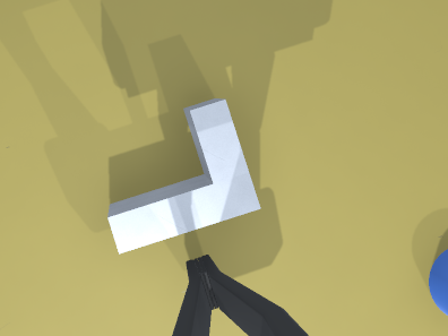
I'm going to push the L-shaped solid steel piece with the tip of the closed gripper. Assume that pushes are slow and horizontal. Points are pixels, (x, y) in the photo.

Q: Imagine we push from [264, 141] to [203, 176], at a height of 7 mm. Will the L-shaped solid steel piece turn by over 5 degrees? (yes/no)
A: no
